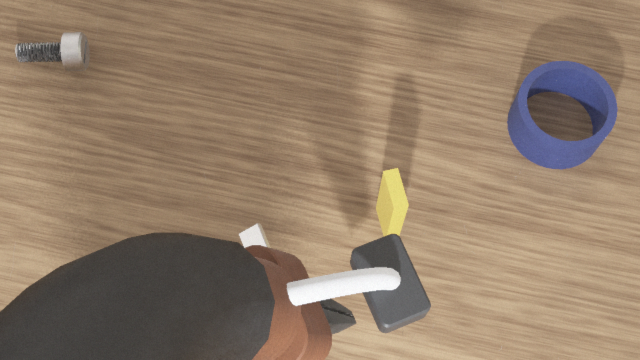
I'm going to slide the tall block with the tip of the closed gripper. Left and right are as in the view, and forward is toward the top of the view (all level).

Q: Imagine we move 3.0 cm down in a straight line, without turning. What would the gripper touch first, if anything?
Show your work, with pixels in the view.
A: Path of the gripper's tip: [345, 321] to [344, 329]
Height above the table: 9.6 cm to 6.6 cm
Nothing is in the way.
Answer: Nothing
